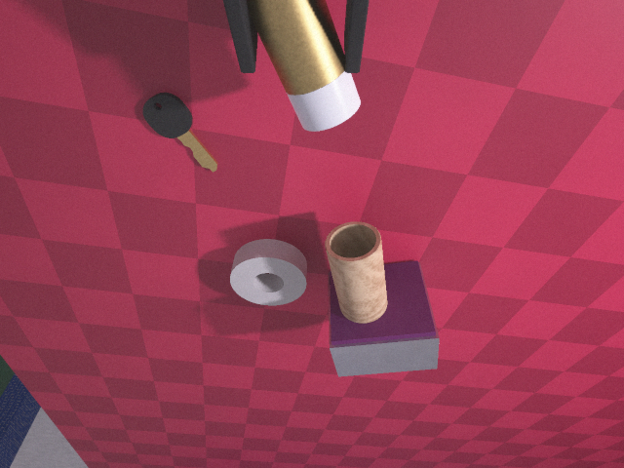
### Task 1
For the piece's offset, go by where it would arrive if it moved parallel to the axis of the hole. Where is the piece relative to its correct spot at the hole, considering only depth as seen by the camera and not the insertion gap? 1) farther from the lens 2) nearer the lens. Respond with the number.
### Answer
2
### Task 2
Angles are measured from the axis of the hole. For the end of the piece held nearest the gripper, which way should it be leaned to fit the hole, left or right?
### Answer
right
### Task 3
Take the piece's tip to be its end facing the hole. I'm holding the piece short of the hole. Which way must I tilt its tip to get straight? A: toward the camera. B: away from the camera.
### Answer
B
